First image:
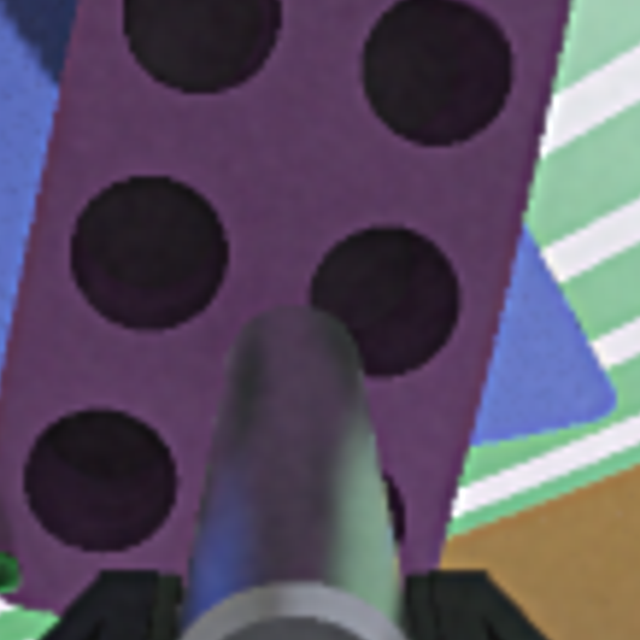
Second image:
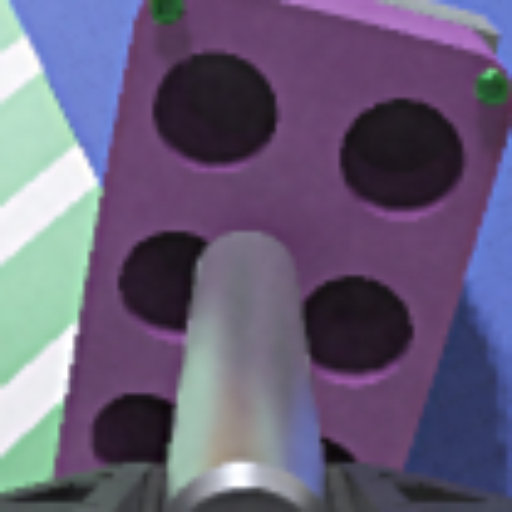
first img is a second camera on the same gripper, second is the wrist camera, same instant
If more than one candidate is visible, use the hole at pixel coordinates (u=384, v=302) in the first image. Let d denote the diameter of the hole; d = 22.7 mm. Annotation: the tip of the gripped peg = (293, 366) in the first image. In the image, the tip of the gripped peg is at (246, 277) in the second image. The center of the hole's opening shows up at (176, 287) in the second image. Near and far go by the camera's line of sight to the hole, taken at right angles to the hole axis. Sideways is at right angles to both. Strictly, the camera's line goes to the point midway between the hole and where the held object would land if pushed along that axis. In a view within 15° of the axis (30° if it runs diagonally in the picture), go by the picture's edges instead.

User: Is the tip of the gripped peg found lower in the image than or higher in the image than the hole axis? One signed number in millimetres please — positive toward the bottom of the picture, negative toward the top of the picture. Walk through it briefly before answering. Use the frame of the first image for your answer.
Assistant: Tip at (293, 366), hole at (384, 302)
Gap along the axis ≈ 11.3 mm
Pushed straight in, it lands at (285, 348)
Its miss has a component of 43.4 px toward the bottom of the picture
Scale that way ≈ 6.72 px/mm
Offset = 43.4 / 6.72 = 6.5 mm
Answer: 6.5
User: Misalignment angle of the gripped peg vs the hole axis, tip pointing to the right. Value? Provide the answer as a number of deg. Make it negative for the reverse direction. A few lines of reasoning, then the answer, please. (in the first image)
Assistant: Tip at (293, 366)
50 mm back along its center line: (293, 494)
If it were straight, that would be at (346, 478)
The difference has a component of 52.5 px to the left
At about 9.87 px/mm, that's 52.5 / 9.87 = 5.3 mm
Its tail end leans asin(5.3 / 50) = 6° that way, so its tip points to the right
Answer: 6
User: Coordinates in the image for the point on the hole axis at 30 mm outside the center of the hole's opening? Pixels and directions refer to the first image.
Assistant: (426, 346)
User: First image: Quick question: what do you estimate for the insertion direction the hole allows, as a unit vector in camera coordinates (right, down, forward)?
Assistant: [-0.11, -0.01, 0.99]
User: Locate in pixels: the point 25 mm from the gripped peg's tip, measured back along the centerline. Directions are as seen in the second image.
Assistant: (246, 324)
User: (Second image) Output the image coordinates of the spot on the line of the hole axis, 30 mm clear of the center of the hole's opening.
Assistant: (147, 347)
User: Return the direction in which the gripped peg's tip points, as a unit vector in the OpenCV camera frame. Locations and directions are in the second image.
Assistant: [0.00, -0.42, 0.91]
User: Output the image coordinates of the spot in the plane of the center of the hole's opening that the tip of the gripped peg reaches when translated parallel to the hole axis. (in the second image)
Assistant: (252, 257)
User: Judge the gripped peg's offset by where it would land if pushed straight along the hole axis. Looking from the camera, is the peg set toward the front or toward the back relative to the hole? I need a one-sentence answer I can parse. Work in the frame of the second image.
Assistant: It is set toward the front.
